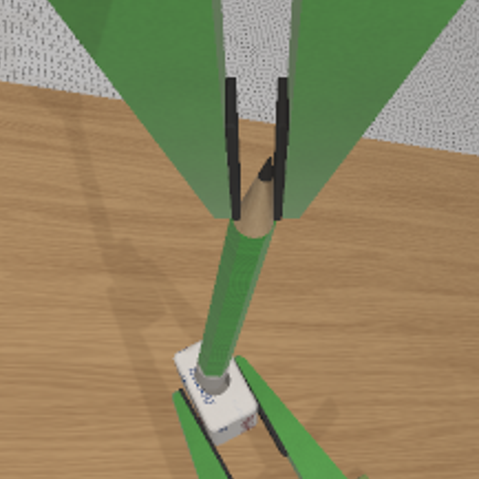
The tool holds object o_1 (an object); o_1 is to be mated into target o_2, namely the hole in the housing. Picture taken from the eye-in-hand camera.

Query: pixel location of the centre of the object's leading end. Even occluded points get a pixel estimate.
[209, 375]

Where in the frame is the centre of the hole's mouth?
[214, 380]

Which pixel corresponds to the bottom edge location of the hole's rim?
[214, 395]

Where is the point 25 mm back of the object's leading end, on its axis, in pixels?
[218, 346]

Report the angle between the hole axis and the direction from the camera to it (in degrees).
14.1

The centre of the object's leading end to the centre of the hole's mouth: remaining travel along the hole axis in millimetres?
Can't tell exactly when looking along the axis: about 9 to 38 mm. A side view would settle it.

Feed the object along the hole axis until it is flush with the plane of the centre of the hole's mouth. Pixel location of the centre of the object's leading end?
[214, 398]

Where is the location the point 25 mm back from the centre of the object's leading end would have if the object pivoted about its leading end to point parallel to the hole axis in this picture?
[205, 352]

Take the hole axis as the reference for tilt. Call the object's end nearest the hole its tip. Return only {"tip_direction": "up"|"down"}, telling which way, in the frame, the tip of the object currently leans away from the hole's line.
{"tip_direction": "down"}

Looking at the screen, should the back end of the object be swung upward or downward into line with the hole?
downward

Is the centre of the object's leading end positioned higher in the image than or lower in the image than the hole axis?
Lower

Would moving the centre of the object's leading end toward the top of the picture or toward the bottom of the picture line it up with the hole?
Up
